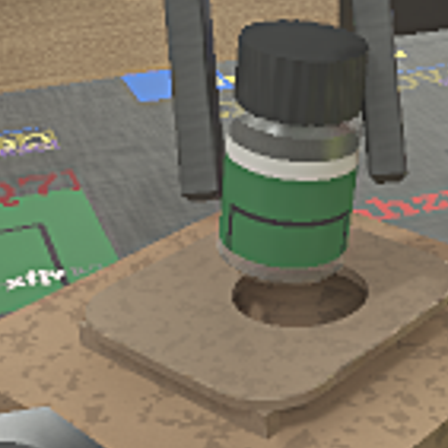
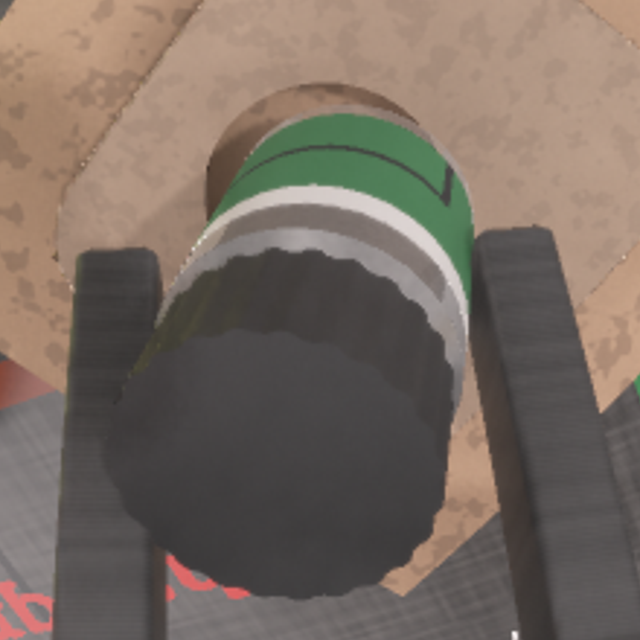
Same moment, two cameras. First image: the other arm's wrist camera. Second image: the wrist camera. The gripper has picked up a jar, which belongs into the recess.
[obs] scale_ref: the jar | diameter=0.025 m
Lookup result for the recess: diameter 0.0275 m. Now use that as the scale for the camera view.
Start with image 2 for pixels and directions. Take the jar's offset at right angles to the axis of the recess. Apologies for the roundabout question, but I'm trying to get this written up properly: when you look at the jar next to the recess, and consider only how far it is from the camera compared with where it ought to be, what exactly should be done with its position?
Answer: Move it farther from the camera
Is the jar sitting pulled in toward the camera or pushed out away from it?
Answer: Pulled in toward the camera, 2 mm.
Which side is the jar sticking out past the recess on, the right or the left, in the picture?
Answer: right
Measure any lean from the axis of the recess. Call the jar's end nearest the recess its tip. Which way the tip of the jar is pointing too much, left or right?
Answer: It points too much to the right.
